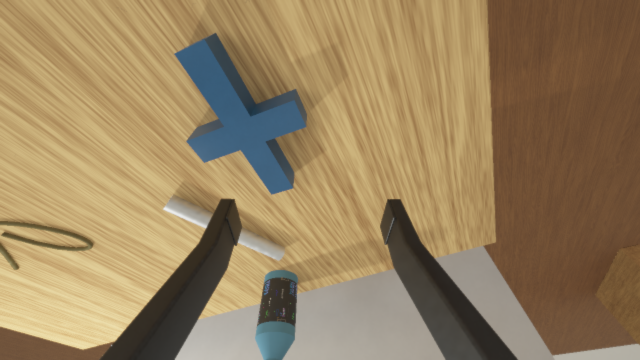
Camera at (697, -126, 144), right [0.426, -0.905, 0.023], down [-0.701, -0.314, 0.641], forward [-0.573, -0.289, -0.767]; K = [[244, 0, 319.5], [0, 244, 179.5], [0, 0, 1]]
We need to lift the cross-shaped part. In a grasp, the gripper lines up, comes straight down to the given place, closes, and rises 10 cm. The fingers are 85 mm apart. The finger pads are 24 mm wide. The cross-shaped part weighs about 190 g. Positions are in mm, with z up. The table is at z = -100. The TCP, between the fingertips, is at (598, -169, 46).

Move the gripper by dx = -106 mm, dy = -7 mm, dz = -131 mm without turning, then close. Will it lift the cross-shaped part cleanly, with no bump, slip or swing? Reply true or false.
false
